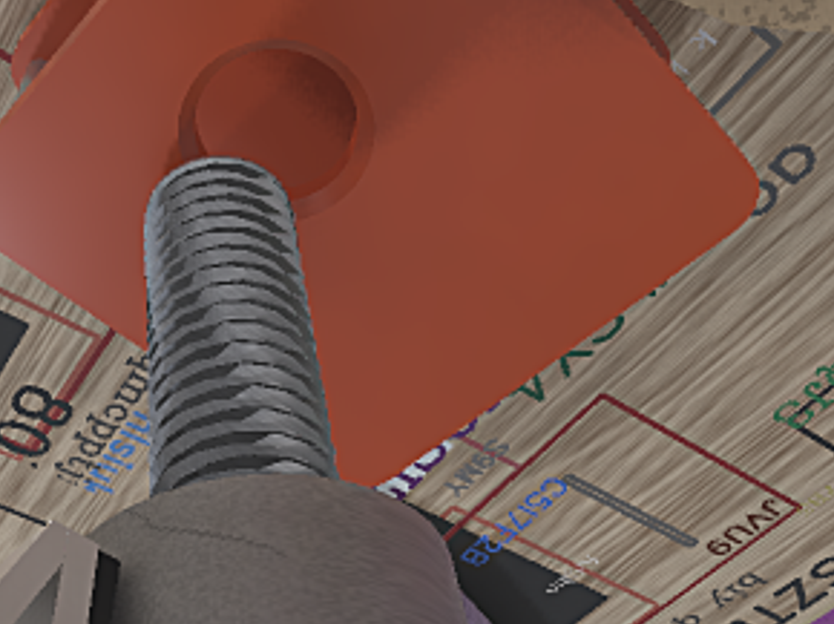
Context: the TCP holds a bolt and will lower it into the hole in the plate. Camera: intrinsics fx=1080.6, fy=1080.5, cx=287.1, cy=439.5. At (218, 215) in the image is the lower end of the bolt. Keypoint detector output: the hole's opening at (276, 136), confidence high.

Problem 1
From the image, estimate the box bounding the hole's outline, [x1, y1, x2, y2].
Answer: [193, 55, 358, 209]
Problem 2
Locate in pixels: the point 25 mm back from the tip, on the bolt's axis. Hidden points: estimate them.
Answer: (231, 345)
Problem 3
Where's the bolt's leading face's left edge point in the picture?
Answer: (149, 217)
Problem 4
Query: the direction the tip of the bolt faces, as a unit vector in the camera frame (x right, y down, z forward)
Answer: [-0.10, -0.74, 0.66]
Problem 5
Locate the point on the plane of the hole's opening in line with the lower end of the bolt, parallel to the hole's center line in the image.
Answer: (219, 202)
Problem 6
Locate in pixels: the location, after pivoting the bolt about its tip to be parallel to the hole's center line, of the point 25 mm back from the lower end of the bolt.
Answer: (212, 327)
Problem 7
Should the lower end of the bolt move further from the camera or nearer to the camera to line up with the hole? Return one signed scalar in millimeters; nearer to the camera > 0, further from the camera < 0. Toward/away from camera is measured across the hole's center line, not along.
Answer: 9.8
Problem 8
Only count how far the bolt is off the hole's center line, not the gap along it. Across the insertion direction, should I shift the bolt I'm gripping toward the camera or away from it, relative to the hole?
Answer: I should shift it toward the camera.
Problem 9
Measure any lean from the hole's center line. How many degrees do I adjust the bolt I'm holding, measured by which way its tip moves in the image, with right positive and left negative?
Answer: 5°
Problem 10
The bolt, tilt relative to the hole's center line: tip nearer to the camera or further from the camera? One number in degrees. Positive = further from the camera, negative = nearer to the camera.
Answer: -6
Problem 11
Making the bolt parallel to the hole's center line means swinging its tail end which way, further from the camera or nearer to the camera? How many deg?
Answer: 6° nearer
